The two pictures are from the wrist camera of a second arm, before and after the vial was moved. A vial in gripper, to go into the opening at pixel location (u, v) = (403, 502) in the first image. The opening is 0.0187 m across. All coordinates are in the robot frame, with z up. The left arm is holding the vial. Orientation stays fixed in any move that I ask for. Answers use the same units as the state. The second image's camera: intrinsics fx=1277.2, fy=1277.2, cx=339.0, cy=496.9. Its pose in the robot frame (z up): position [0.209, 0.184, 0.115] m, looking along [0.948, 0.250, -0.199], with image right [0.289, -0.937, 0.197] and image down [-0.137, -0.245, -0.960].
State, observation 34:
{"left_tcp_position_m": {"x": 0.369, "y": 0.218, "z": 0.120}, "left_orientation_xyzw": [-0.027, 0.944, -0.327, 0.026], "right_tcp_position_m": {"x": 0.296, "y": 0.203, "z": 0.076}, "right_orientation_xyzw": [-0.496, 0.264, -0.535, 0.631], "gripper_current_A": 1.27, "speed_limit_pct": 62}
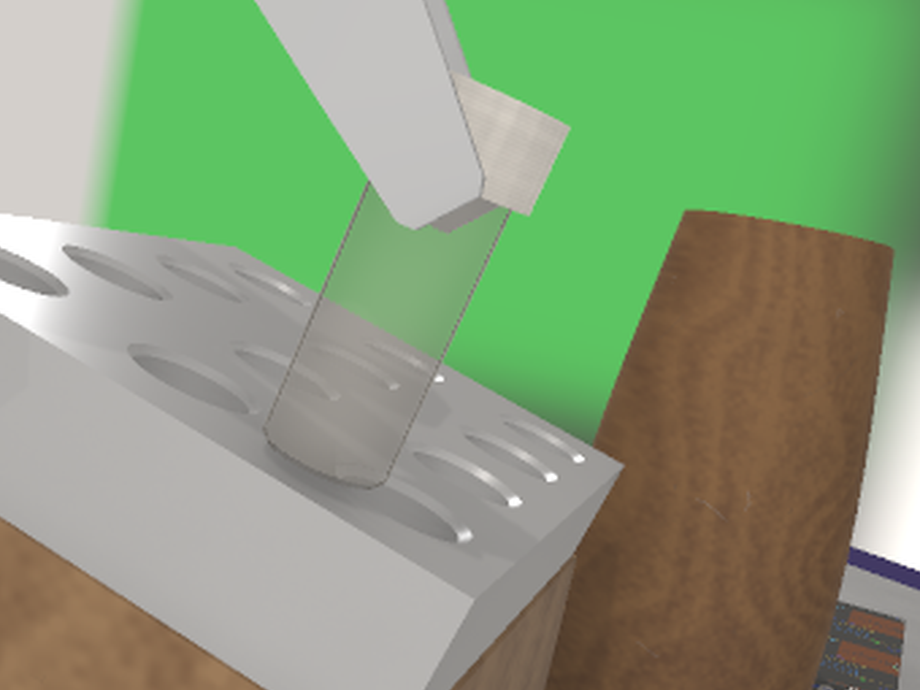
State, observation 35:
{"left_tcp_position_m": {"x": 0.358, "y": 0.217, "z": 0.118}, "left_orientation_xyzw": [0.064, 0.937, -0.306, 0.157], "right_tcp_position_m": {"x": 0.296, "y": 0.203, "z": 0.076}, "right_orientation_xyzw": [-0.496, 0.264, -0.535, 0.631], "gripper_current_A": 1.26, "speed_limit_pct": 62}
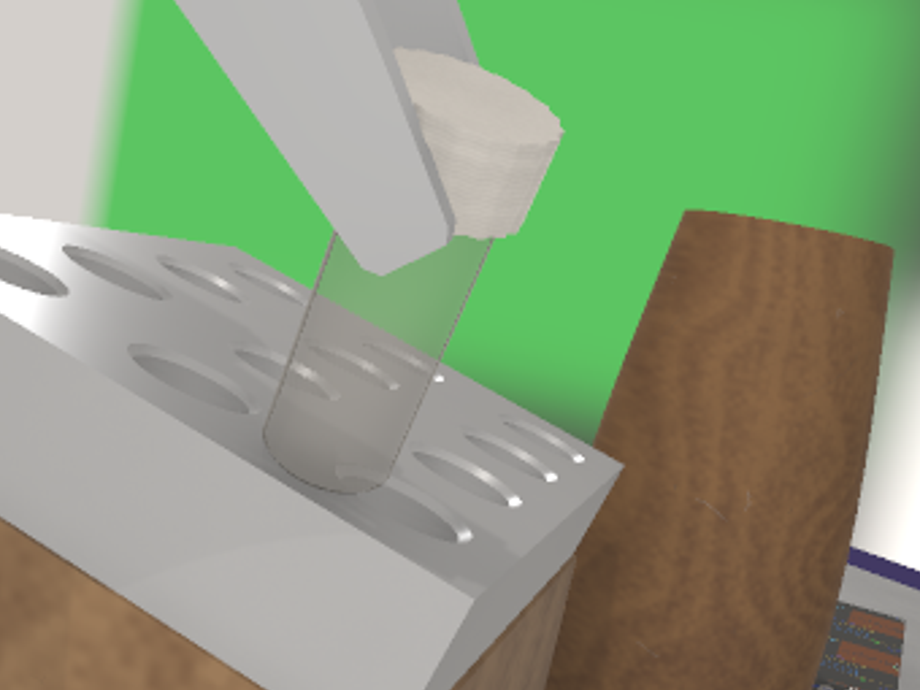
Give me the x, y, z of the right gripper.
{"x": 0.296, "y": 0.203, "z": 0.076}
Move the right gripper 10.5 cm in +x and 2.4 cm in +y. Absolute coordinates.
{"x": 0.401, "y": 0.227, "z": 0.076}
